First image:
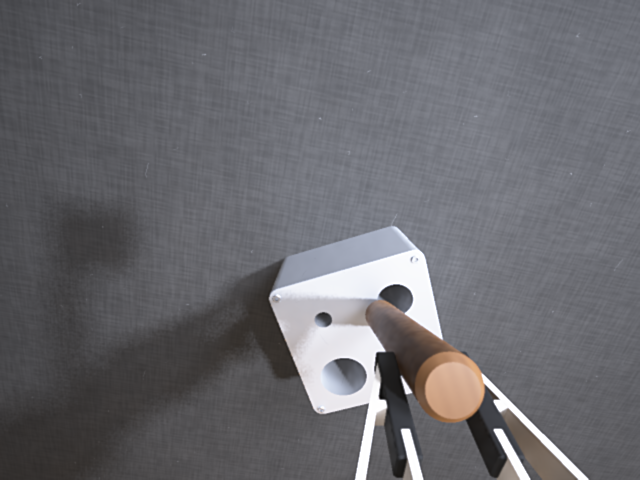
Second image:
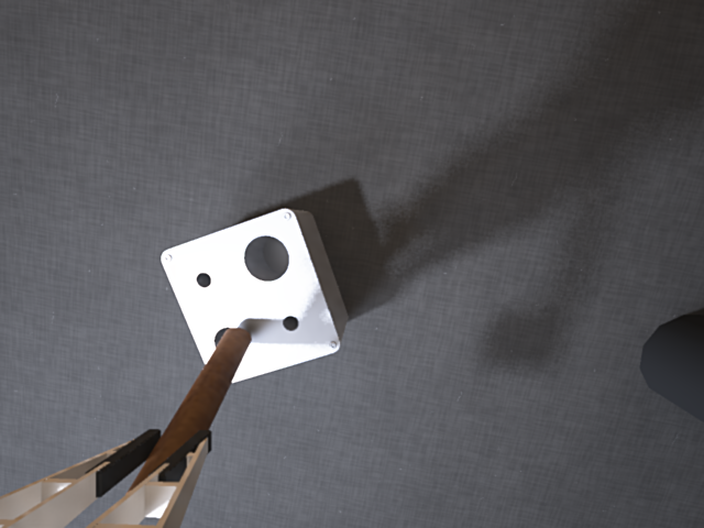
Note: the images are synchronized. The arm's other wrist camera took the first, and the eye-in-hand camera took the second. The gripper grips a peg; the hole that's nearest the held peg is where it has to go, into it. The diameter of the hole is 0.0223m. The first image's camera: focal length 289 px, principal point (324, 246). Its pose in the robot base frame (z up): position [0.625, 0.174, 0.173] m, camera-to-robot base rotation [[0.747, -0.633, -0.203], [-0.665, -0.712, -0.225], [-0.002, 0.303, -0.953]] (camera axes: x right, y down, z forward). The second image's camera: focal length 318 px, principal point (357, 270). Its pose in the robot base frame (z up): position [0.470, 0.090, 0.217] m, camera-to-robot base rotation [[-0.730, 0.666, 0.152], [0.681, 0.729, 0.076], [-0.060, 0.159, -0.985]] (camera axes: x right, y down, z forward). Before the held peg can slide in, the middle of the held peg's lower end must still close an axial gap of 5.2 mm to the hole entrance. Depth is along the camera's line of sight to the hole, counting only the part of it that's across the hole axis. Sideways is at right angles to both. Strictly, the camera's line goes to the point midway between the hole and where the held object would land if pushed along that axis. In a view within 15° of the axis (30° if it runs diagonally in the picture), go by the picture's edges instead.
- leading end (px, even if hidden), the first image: (379, 314)
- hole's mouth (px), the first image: (395, 300)
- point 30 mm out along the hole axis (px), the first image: (408, 328)
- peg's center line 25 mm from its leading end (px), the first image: (388, 323)
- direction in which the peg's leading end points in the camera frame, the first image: [0.01, 0.05, 1.00]
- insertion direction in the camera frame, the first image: [0.00, -0.30, 0.95]
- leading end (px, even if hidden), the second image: (239, 335)
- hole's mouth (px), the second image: (229, 342)
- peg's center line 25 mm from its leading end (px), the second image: (224, 363)
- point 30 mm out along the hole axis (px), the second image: (206, 361)
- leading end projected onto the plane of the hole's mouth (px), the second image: (242, 332)
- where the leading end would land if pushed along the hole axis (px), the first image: (378, 310)

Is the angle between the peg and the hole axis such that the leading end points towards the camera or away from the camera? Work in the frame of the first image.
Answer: away

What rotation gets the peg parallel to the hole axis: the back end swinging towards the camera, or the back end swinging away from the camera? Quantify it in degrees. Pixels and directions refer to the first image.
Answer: 19° away

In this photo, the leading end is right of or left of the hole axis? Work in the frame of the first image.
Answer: left

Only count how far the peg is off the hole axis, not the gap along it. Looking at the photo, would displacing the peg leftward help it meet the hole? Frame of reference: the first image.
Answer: No

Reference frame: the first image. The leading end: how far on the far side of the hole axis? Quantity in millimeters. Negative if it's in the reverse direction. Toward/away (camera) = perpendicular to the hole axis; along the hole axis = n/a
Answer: +2.3

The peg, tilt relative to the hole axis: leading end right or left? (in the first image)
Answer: left

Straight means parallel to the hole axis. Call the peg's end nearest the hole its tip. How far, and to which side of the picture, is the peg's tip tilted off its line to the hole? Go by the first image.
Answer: 8° to the left

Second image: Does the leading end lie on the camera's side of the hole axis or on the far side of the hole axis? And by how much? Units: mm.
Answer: 11.9 mm to the camera's side

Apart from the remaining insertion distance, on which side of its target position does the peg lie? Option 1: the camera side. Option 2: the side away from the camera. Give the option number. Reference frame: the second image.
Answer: 1
